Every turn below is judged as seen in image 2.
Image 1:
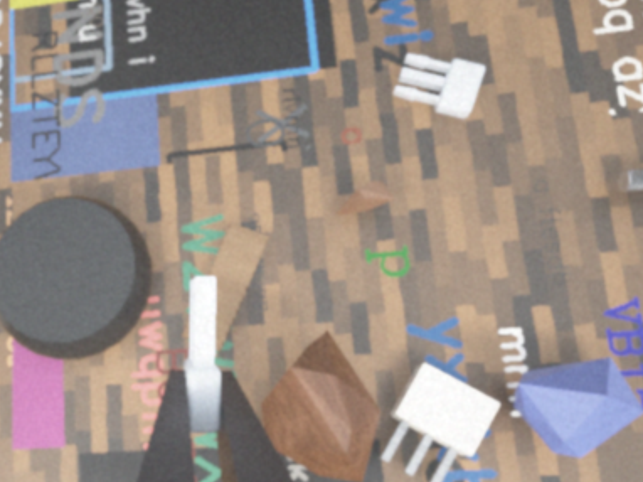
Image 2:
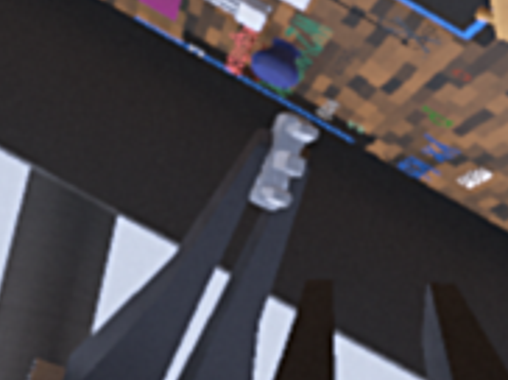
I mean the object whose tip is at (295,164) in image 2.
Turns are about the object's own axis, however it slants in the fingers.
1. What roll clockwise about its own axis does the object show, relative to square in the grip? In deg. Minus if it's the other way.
0
